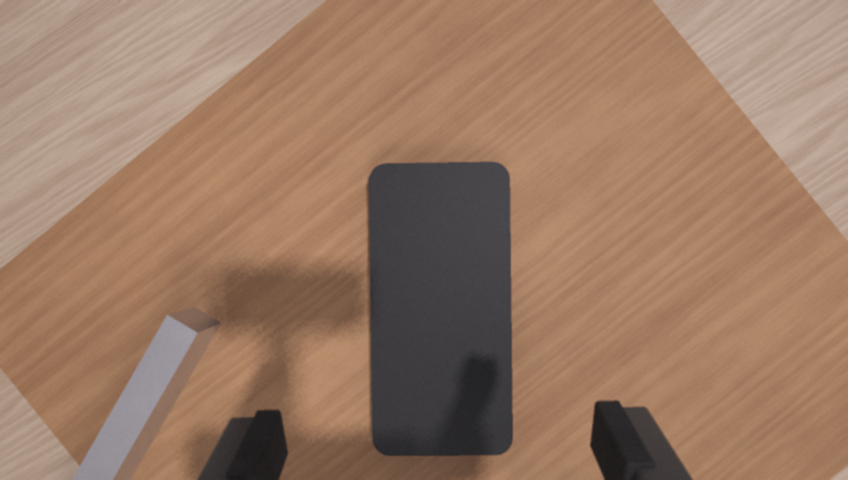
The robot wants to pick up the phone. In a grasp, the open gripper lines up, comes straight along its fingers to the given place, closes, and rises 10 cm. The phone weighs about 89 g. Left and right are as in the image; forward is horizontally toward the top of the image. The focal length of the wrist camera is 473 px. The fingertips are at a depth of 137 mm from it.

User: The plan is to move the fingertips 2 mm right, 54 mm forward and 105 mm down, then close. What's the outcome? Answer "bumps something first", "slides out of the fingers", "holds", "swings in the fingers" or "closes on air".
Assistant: closes on air

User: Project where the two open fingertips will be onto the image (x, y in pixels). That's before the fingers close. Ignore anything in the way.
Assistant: [351, 241] and [525, 236]

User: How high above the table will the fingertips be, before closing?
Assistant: 20 mm
